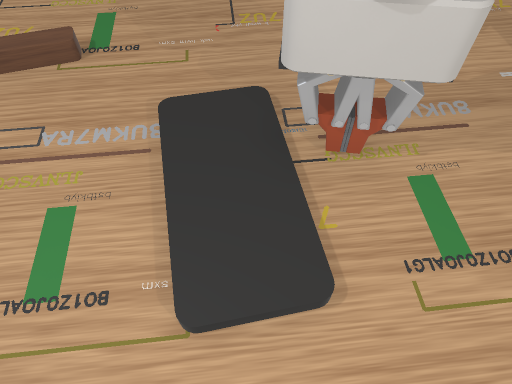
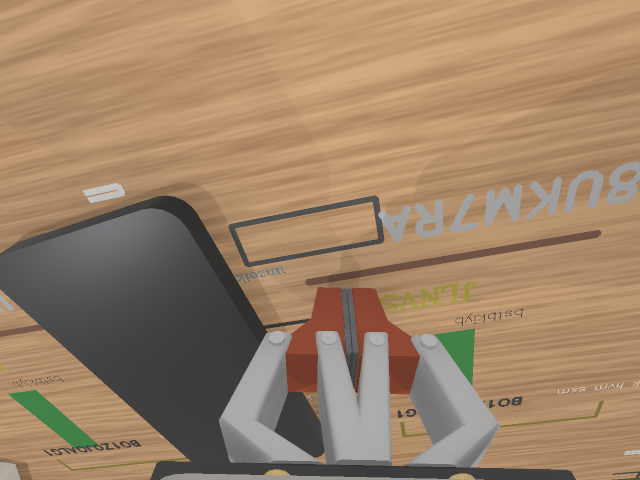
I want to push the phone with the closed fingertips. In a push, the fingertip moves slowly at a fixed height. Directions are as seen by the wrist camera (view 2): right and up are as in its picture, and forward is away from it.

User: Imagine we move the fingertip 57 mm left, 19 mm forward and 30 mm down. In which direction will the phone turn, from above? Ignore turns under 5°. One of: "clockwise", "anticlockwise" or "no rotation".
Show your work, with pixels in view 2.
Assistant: The push goes from [345, 306] to [211, 364].
In view 2, it goes mostly left.
The center of mass is at [197, 373].
The push's line passes through the center of mass.
Pushing left, through the center of mass, slides it with almost no turn.
Answer: no rotation

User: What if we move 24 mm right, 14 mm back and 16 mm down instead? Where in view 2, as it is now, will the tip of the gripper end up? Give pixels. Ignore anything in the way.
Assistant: [420, 364]
